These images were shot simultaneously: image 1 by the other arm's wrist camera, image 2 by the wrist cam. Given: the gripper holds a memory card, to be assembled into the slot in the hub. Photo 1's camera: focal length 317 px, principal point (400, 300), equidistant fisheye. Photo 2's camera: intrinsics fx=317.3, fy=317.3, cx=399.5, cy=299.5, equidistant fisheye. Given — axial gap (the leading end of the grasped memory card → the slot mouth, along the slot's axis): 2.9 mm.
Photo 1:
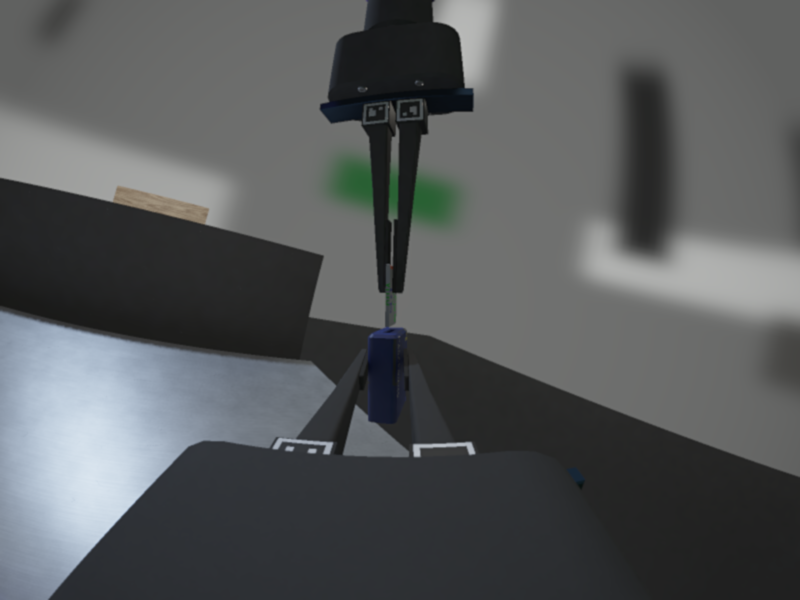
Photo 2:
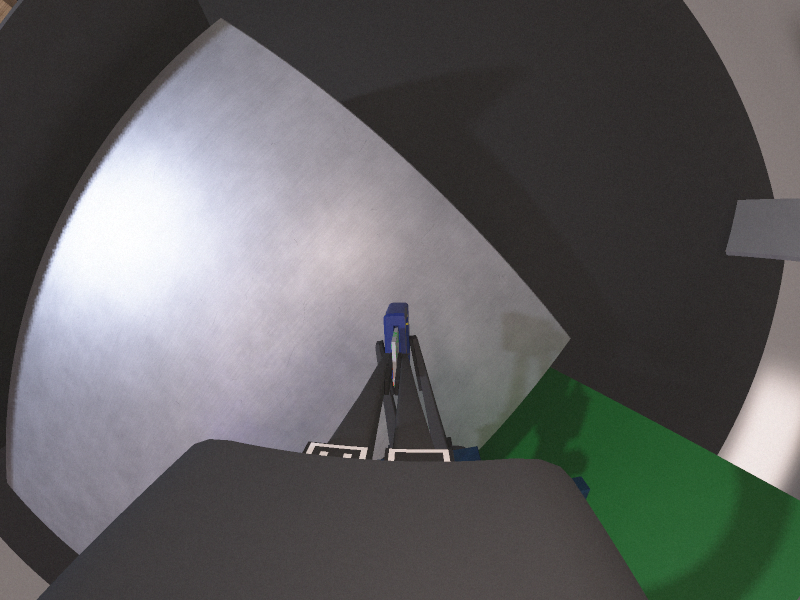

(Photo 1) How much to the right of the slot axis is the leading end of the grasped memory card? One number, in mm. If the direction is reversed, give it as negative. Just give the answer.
0

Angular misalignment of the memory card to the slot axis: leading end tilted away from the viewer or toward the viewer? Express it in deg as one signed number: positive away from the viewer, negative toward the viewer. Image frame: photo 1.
0.1
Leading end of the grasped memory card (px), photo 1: (390, 325)
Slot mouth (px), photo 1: (390, 330)
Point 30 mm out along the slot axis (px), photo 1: (391, 275)
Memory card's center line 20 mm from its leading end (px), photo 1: (391, 288)
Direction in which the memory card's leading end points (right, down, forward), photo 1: [-0.02, 1.00, 0.01]
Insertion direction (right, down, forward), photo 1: [-0.02, 1.00, 0.01]
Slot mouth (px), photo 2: (397, 345)
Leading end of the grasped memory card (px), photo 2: (397, 346)
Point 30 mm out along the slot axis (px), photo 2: (394, 361)
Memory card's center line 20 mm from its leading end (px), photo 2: (395, 357)
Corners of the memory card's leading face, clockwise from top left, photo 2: (394, 327), (398, 327), (399, 365), (396, 365)
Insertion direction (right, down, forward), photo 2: [0.03, -0.14, 0.99]
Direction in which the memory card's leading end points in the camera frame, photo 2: [0.03, -0.14, 0.99]
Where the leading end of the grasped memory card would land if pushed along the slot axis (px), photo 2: (397, 345)
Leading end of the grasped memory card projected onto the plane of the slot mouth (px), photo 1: (390, 330)
